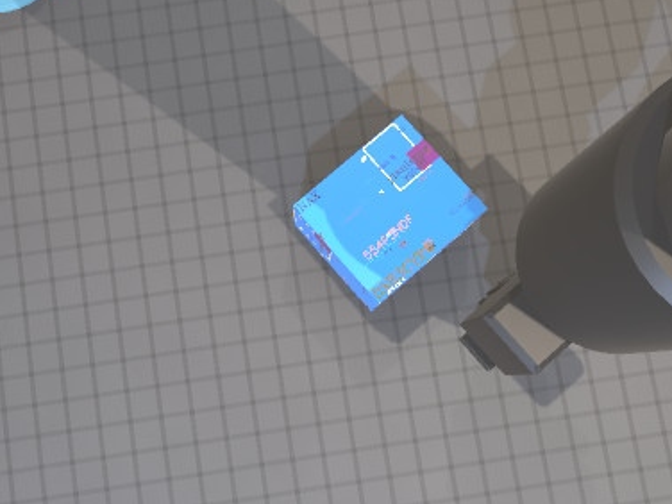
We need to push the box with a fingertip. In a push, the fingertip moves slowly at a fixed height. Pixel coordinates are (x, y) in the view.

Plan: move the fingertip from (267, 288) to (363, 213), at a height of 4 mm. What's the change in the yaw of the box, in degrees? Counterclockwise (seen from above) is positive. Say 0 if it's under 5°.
-14
